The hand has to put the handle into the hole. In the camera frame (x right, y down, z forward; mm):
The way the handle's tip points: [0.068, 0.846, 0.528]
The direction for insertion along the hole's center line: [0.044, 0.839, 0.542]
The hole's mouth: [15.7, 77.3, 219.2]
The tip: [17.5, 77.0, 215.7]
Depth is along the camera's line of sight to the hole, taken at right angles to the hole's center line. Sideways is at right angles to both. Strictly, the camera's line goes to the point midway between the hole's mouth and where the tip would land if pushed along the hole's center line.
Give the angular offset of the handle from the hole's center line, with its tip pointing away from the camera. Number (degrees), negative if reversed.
-0.8

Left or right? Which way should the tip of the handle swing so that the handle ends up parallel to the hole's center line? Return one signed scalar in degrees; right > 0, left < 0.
-1.5

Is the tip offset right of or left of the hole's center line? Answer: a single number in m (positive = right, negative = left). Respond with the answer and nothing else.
0.0021

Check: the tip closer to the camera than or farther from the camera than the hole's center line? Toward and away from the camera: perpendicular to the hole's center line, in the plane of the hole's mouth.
closer
